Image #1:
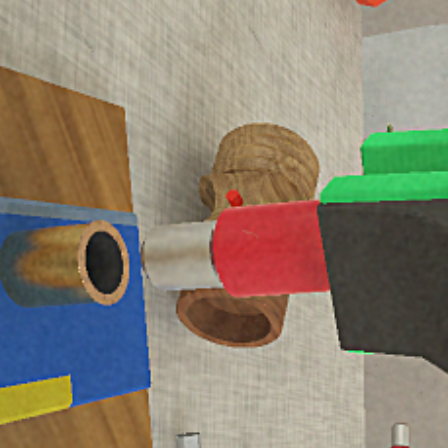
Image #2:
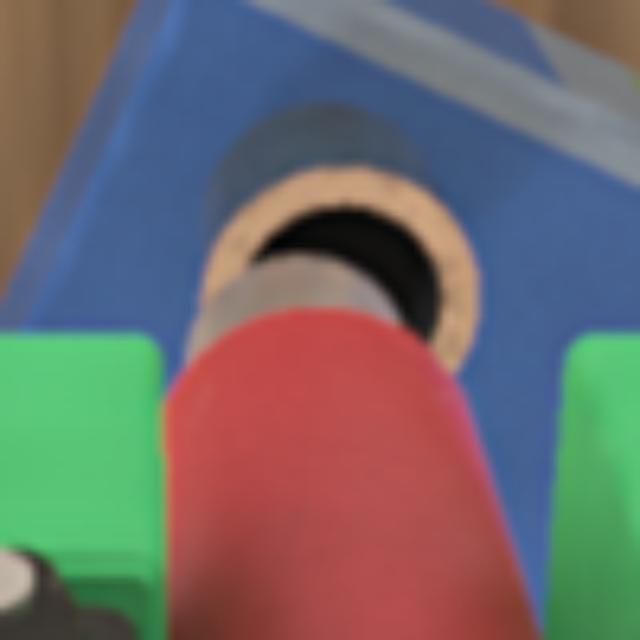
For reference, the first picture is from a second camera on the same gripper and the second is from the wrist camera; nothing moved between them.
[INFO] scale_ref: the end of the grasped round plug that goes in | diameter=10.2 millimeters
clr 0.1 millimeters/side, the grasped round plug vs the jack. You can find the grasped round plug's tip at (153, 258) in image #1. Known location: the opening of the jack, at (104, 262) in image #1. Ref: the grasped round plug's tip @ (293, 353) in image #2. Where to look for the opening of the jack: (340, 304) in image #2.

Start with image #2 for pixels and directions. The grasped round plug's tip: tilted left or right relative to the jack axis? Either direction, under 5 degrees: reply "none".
none
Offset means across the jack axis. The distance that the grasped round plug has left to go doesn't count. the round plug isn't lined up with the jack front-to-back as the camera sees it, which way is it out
forward, toward the camera
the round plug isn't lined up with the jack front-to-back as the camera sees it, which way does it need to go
back, away from the camera
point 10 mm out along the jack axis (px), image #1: (158, 258)
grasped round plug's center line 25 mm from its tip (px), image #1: (302, 247)
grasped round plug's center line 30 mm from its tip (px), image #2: (340, 617)
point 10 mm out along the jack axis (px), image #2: (355, 369)
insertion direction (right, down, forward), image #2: [-0.01, -0.46, 0.89]
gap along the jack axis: 11 mm
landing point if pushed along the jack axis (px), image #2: (281, 283)
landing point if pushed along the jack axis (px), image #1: (92, 263)
